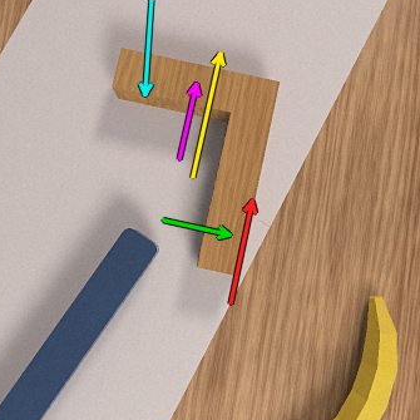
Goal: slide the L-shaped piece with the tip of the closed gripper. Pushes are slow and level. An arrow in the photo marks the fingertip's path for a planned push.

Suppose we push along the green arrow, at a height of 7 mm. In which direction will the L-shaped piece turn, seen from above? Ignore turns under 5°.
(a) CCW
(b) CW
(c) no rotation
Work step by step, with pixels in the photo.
The push goes from (163, 220) to (229, 234).
In the photo, it goes mostly right.
The center of mass is at (213, 141).
The push's line passes below the center of mass.
Pushing right, below the center of mass, turns it counterclockwise.
Answer: a
